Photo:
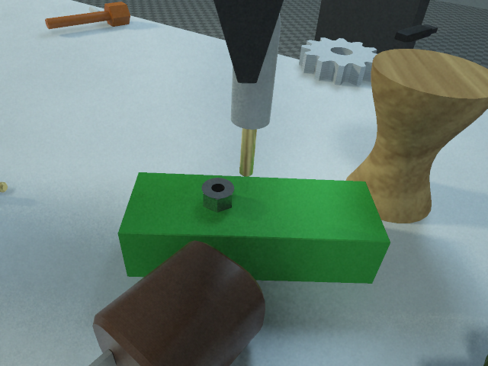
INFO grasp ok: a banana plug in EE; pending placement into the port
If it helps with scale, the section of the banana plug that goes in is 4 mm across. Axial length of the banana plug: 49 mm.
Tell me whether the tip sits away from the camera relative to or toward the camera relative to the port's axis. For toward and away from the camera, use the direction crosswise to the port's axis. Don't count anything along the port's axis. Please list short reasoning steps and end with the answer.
Tip at [246, 173], port at [218, 187]
Gap along the axis ≈ 9.2 mm
Pushed straight in, it lands at [244, 197]
Its miss has a component of 8.2 px toward the camera
Scale that way ≈ 2.09 px/mm
Offset = 8.2 / 2.09 = 3.9 mm
Answer: Toward

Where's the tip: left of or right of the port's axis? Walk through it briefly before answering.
Tip at [246, 173], port at [218, 187]
Gap along the axis ≈ 9.2 mm
Pushed straight in, it lands at [244, 197]
Its miss has a component of 26.6 px right
Scale that way ≈ 3.22 px/mm
Offset = 26.6 / 3.22 = 8.3 mm
Answer: Right
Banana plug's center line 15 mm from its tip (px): [249, 129]
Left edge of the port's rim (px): [211, 187]
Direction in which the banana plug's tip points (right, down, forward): [-0.06, 0.77, 0.63]
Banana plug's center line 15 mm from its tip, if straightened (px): [249, 129]
